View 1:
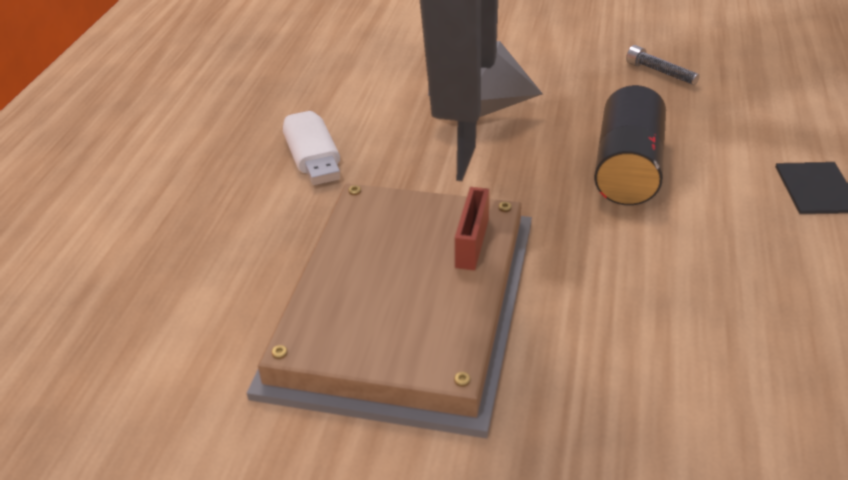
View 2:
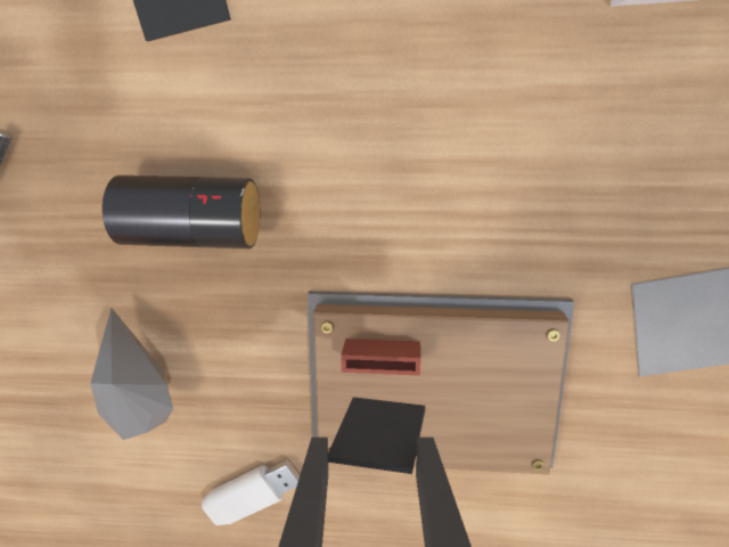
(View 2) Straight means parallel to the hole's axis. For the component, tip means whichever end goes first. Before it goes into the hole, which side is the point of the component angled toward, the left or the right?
It's angled toward the right.

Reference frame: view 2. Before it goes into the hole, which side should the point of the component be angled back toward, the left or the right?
It should be angled back toward the left.

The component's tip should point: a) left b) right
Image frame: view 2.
a

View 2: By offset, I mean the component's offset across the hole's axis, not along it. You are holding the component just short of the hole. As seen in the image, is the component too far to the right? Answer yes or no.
Yes

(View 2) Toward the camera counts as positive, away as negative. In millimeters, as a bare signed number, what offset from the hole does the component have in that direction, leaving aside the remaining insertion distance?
-1.0

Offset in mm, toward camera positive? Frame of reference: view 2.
-1.0 mm
